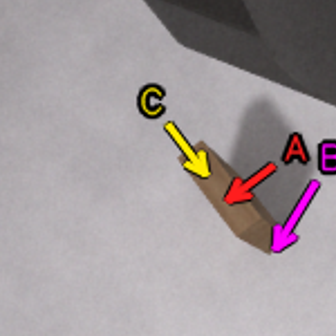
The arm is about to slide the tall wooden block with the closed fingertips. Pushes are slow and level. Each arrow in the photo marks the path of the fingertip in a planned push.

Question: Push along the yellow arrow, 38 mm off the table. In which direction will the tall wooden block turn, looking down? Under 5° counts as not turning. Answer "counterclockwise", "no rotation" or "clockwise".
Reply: no rotation
